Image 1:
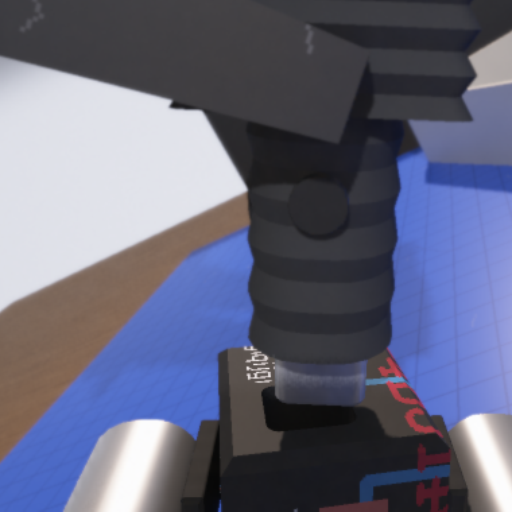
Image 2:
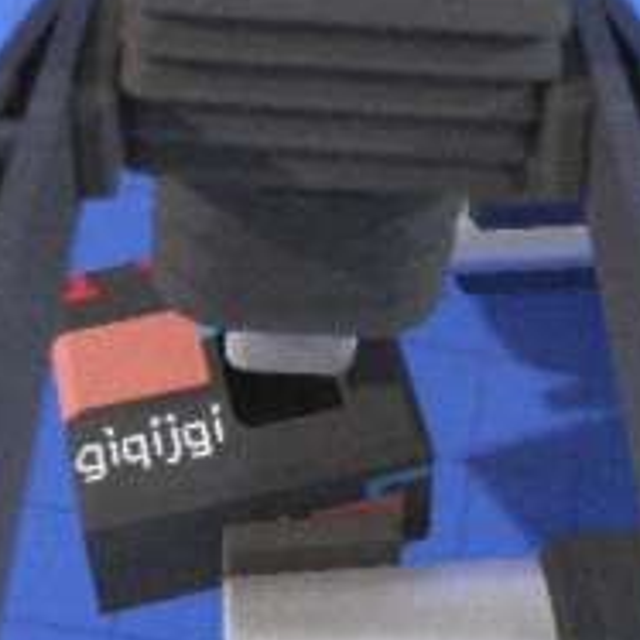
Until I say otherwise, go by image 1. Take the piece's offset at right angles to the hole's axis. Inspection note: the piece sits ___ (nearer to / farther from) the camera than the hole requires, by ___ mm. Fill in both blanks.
Nearer to, 0.7 mm
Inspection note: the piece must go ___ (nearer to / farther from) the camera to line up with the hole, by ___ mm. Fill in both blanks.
Farther from, 0.7 mm
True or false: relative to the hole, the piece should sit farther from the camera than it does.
True
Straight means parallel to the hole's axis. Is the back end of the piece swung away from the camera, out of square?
No
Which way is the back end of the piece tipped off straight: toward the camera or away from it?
The back end is tipped toward the camera.
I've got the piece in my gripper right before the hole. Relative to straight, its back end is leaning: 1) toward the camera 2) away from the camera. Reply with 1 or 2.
1
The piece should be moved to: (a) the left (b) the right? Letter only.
a
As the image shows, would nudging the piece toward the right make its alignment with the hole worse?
Yes
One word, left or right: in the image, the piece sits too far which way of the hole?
right
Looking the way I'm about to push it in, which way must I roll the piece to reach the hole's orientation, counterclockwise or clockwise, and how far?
Counterclockwise, 14°.
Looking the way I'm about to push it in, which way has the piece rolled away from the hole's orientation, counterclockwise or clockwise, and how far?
Clockwise, 14°.
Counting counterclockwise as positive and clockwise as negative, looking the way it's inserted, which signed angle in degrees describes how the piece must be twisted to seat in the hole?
14°
